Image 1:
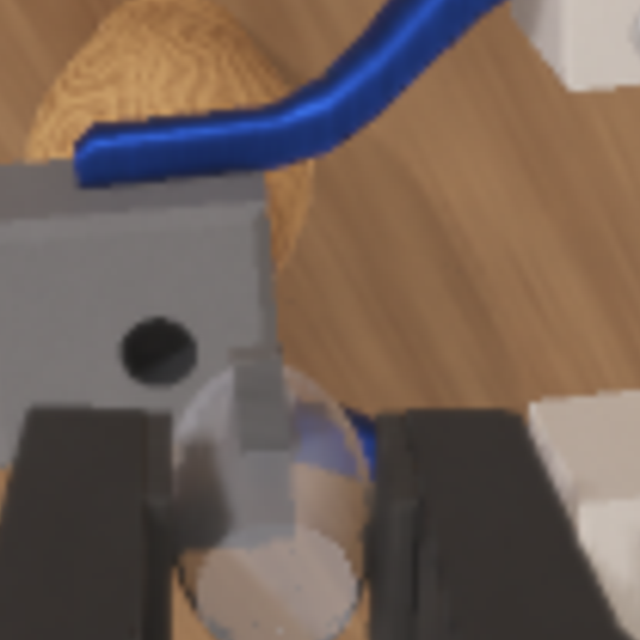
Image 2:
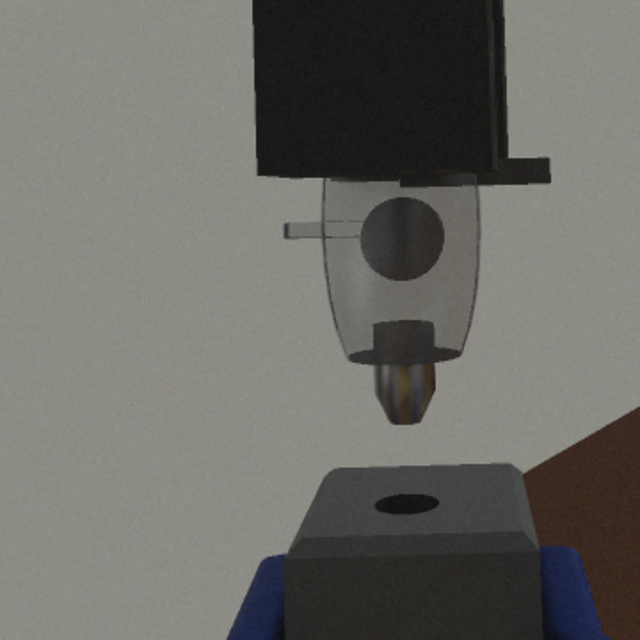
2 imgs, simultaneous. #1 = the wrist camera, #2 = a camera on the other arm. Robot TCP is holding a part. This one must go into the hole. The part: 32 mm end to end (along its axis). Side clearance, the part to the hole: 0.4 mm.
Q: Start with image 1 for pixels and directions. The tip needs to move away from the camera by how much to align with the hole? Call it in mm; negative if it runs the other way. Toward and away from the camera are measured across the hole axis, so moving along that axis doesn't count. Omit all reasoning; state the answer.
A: 0.9

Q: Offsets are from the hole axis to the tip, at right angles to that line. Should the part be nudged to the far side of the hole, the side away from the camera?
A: Yes

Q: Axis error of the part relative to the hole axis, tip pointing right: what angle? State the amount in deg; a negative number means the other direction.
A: 0
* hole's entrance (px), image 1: (158, 352)
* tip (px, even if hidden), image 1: (258, 391)
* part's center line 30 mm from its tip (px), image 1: (274, 575)
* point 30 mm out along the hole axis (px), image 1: (158, 520)
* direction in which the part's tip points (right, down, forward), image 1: [0.01, -0.32, 0.95]
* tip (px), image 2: (405, 421)
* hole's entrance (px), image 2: (406, 503)
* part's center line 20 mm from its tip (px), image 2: (401, 213)
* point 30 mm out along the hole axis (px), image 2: (400, 215)
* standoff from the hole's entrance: 10.3 mm
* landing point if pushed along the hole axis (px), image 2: (407, 531)
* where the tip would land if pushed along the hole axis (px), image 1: (254, 339)
